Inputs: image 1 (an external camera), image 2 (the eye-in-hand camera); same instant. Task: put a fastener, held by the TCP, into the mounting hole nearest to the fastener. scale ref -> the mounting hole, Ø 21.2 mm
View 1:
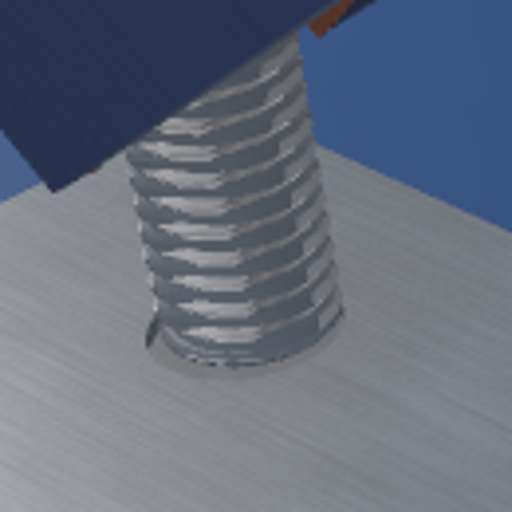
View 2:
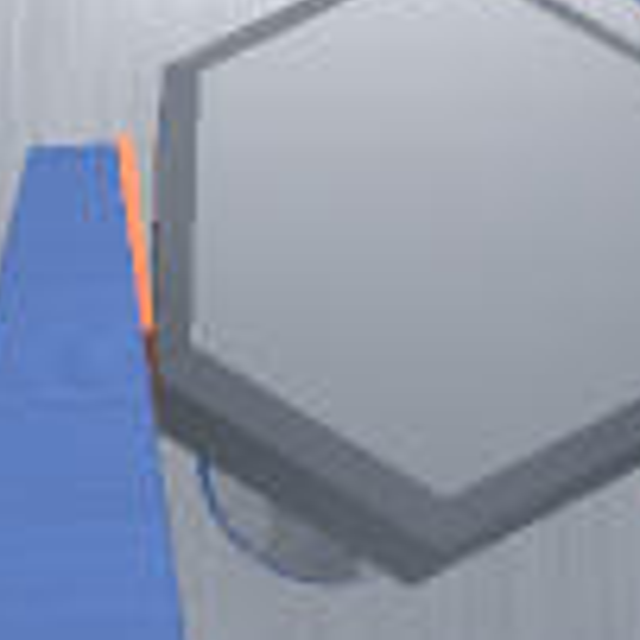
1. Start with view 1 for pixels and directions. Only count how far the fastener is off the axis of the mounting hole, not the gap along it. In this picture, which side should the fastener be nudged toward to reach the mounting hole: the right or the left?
It should be nudged toward the left.
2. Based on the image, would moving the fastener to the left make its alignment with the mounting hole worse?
No
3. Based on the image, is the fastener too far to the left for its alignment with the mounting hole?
No
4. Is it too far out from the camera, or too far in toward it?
Too far in toward the camera, 0.8 mm.
